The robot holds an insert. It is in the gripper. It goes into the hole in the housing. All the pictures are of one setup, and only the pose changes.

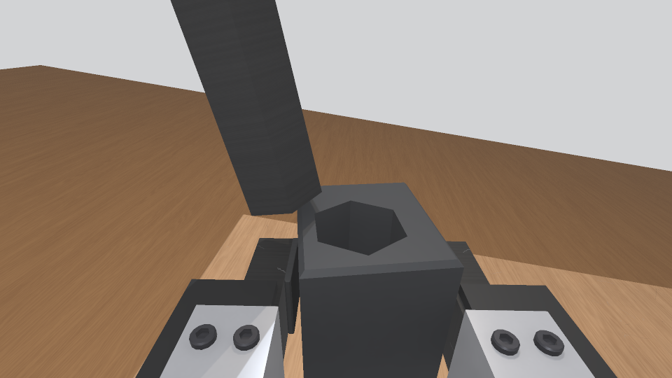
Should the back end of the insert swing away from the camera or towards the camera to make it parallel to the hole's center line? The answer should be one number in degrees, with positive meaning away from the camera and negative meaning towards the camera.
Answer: 1
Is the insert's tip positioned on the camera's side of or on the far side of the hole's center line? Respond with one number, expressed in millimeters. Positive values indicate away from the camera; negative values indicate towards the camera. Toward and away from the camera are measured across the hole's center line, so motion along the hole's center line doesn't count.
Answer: 10
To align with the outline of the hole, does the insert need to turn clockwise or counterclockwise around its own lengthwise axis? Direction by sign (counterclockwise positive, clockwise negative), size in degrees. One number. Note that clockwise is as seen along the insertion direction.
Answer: -13
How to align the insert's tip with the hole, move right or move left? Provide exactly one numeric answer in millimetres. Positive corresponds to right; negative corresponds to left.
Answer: 19

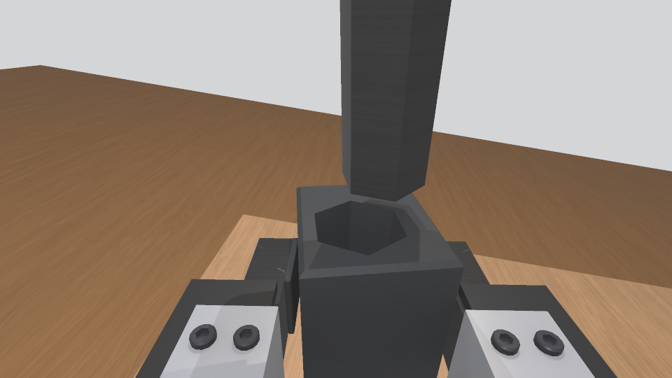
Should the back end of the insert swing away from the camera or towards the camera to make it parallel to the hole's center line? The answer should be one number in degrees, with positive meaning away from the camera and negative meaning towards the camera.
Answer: 6
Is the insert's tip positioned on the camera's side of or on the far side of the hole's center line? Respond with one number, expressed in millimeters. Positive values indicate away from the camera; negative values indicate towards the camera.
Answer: 9
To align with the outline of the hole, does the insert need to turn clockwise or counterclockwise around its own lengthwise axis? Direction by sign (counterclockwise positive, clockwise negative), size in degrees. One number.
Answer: -3
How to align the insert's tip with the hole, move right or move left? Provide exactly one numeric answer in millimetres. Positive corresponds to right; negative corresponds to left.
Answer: -5

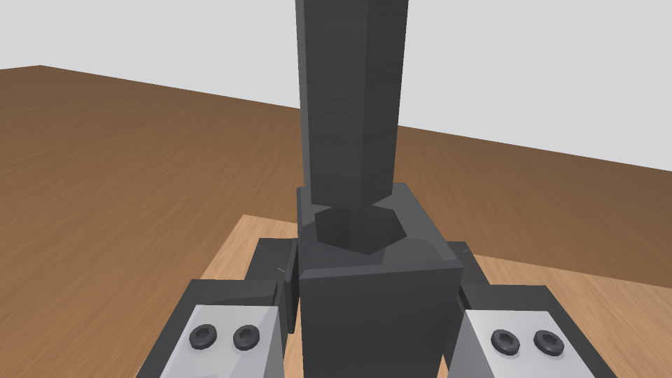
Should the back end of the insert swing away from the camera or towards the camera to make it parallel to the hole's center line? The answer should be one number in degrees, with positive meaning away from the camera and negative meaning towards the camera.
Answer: -1
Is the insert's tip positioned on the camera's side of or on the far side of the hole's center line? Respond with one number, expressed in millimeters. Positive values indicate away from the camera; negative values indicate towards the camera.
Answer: 1
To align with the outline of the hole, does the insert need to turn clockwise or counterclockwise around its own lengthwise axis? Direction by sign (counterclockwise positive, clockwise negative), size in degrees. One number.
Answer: -7
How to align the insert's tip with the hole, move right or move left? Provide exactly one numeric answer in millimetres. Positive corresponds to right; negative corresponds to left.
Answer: 3

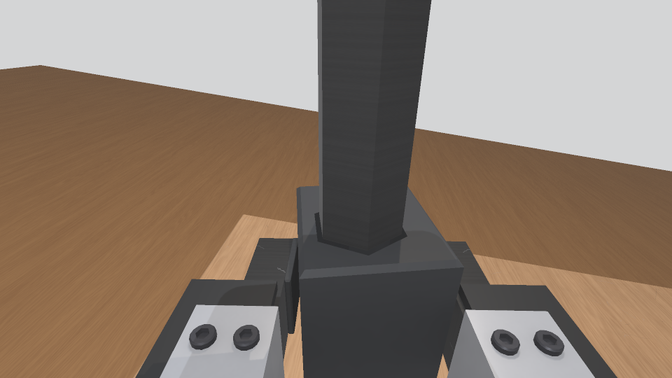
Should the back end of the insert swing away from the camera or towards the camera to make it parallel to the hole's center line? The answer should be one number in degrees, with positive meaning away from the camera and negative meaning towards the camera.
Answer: 0
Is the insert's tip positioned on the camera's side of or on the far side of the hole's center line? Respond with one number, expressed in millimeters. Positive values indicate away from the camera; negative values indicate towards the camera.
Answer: 0
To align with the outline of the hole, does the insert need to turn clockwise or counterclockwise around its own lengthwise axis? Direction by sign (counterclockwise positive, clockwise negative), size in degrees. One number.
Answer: 0
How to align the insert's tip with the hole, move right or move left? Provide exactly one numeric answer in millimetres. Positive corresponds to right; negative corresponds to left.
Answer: 0

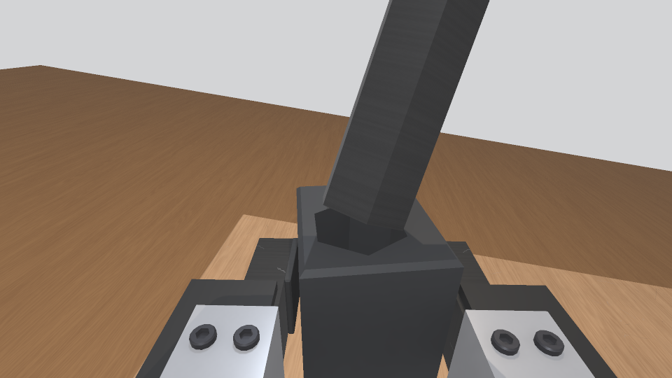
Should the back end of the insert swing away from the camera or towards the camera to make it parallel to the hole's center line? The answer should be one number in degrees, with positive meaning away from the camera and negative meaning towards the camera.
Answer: -21
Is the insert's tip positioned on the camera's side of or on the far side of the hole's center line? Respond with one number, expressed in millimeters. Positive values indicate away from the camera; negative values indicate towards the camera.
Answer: -2
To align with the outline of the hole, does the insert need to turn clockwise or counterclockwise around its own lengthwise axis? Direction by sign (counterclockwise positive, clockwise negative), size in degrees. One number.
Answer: 8
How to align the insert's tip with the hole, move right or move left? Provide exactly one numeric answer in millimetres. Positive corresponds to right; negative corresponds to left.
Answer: 0
